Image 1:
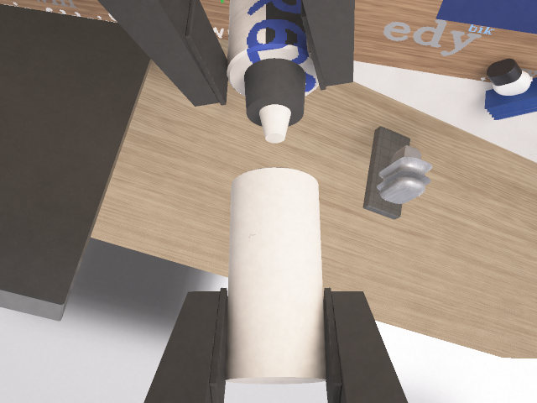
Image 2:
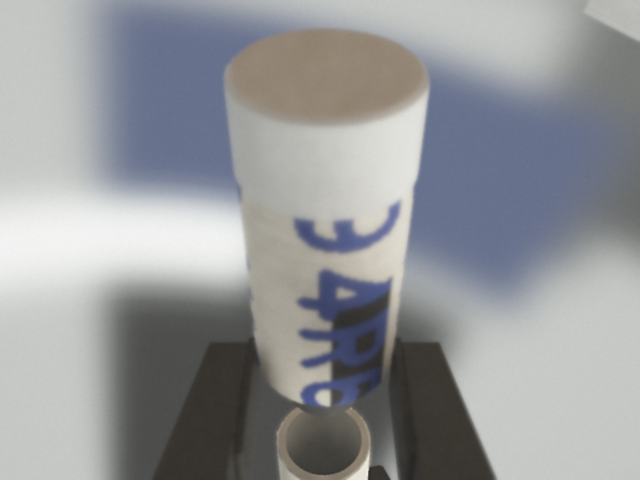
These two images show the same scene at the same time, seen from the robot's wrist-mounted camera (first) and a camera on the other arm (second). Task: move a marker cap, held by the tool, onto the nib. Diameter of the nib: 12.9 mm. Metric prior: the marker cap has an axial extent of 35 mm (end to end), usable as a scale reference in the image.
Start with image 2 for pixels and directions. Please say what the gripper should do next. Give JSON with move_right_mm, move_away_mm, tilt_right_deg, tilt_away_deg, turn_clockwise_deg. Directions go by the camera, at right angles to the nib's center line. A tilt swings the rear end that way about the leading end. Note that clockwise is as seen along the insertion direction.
{"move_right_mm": 0.1, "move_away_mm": 0.1, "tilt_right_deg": 0, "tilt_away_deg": 0, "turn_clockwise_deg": 0}
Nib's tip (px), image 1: (275, 138)
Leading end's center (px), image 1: (274, 185)
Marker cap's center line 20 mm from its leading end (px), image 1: (275, 289)
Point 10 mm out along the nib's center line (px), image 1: (275, 184)
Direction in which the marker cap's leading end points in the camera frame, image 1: [0.00, -0.92, 0.39]
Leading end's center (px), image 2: (323, 438)
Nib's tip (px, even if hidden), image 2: (324, 405)
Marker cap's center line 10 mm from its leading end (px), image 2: (323, 467)
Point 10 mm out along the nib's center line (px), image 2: (323, 437)
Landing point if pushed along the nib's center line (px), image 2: (323, 405)
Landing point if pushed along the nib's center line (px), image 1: (274, 138)
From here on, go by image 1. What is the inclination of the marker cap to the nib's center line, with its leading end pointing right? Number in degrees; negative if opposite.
0
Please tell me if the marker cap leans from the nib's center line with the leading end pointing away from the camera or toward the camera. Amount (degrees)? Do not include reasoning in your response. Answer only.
0 deg
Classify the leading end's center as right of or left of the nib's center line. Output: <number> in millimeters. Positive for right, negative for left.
-0.1
